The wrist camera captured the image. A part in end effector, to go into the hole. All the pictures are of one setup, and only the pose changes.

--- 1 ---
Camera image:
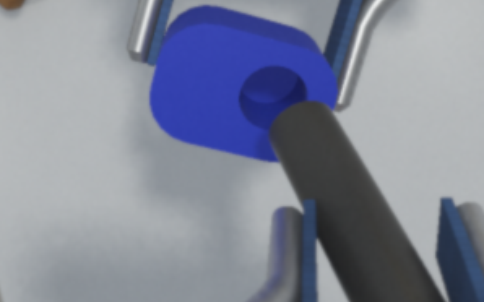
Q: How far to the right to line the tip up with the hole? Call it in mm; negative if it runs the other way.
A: -2.9
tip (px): [298, 122]

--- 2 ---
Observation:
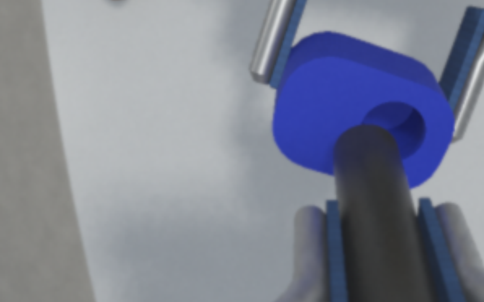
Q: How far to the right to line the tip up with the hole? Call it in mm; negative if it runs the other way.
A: 5.7
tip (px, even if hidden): [365, 150]

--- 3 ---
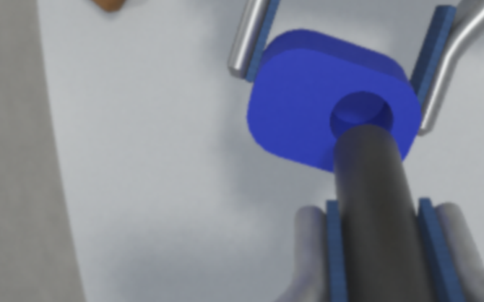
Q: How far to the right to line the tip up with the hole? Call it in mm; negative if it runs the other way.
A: 0.5
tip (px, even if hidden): [365, 151]

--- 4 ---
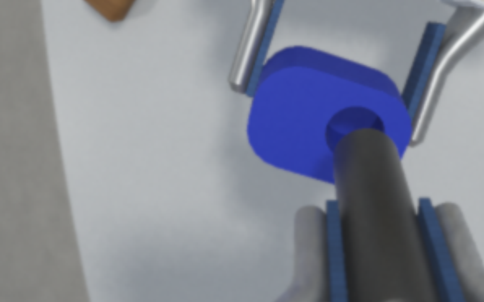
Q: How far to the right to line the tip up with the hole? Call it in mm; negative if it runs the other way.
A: -1.0
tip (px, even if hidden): [364, 155]

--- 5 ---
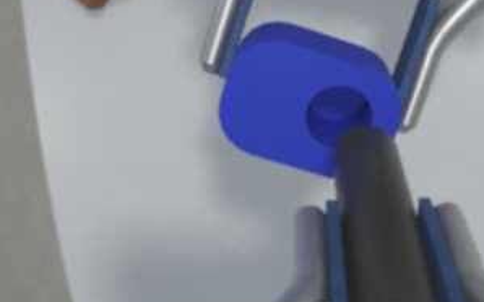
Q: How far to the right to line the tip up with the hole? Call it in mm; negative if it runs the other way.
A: -3.5
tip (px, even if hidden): [364, 152]

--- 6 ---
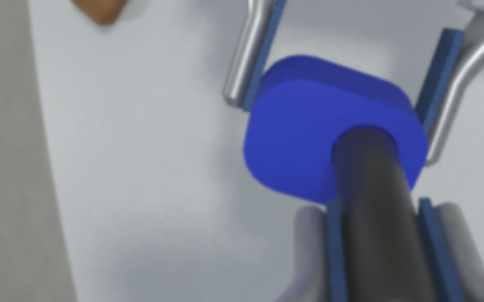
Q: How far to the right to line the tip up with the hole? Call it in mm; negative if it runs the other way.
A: 0.0
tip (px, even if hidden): [364, 155]

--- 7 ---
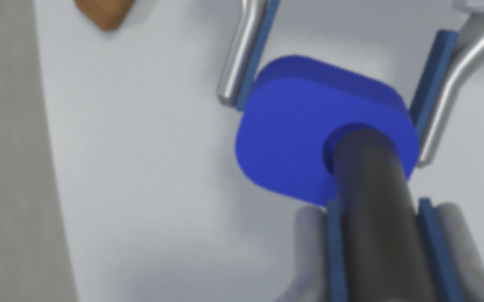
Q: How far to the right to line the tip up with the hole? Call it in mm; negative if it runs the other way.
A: -1.5
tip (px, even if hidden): [364, 155]

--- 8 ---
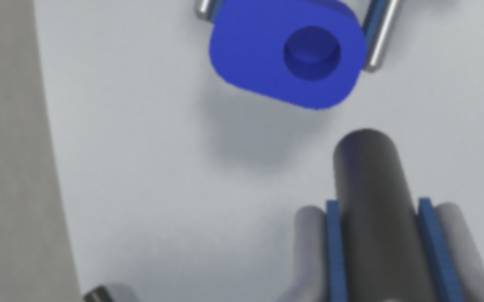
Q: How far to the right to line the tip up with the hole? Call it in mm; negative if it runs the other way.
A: -7.6
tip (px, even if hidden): [364, 155]
